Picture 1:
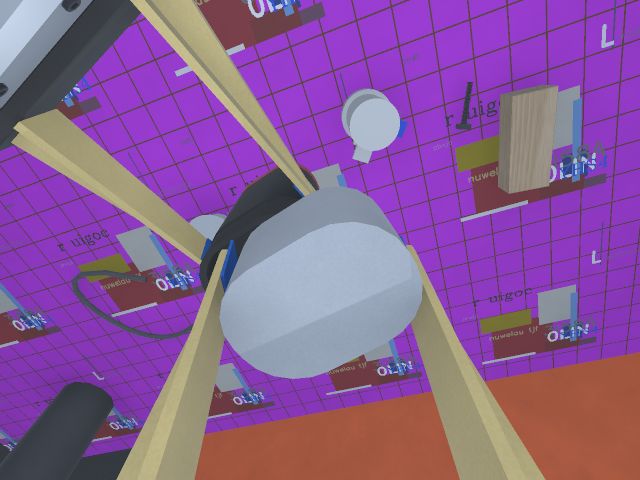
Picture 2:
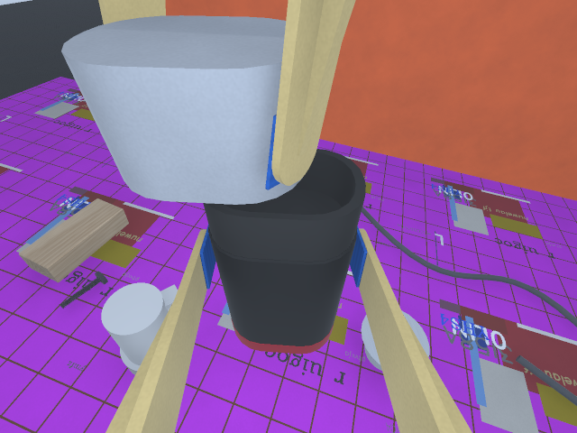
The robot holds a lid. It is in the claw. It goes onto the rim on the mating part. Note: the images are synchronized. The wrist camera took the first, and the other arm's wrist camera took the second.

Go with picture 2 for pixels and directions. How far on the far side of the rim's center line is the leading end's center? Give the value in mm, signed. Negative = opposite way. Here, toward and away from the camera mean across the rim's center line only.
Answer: 9.0
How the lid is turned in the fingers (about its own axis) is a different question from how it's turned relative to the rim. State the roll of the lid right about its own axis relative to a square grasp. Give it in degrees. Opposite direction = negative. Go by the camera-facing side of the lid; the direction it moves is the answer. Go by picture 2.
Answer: 31.8
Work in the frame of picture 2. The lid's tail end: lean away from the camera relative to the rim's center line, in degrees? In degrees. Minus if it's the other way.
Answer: 0.0
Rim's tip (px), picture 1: (263, 268)
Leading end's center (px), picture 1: (316, 253)
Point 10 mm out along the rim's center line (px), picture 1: (259, 282)
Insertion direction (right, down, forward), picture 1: [-0.03, -0.40, 0.92]
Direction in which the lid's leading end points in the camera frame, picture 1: [-0.03, -0.40, 0.92]
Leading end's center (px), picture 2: (217, 159)
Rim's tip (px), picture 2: (282, 178)
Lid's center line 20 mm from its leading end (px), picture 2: (205, 97)
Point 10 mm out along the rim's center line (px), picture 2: (282, 150)
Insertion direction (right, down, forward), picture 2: [0.00, 0.70, 0.71]
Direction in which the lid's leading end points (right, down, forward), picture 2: [0.00, 0.70, 0.71]
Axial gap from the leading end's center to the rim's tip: 2.5 mm
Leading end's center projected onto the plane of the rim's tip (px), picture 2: (218, 166)
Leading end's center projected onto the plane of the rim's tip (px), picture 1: (316, 250)
